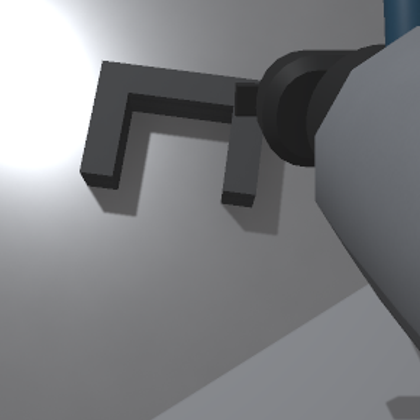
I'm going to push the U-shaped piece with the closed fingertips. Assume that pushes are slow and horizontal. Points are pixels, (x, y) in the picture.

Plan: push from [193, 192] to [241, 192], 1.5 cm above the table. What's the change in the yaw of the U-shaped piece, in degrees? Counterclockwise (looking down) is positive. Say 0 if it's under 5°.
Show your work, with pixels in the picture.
In the picture, it goes mostly right.
The center of mass is at [179, 122].
The push's line passes below the center of mass.
Pushing right, below the center of mass, turns it counterclockwise.
Answer: 12
